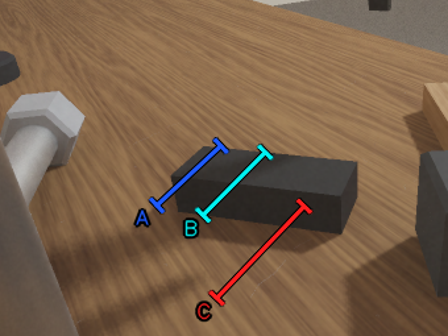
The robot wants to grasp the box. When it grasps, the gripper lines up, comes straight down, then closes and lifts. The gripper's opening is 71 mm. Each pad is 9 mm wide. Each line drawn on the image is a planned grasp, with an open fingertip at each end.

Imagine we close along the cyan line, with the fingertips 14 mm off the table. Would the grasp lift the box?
Yes
